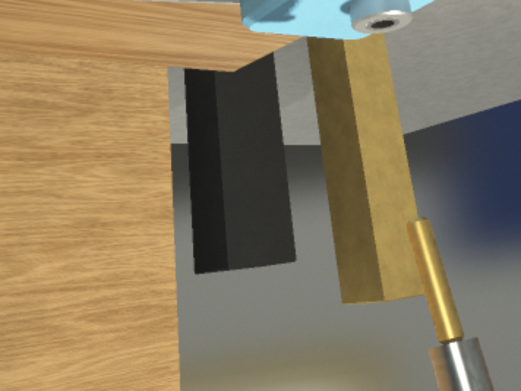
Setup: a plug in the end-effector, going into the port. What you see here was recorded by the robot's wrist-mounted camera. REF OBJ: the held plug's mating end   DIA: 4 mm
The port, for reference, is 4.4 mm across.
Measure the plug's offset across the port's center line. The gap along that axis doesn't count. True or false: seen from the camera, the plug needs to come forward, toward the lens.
True

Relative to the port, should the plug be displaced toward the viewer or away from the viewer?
Toward the viewer

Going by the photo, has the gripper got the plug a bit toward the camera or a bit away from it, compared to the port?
A bit away from the camera, 4 mm.

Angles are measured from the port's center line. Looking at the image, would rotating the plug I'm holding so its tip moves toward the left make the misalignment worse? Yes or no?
Yes

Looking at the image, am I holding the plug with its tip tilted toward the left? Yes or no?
Yes

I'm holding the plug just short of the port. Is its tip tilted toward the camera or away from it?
Away from the camera.

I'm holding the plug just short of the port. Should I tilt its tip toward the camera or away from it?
Toward the camera.

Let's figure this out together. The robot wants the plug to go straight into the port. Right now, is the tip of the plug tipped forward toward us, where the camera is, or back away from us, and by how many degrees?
Back away from us, 6 degrees.
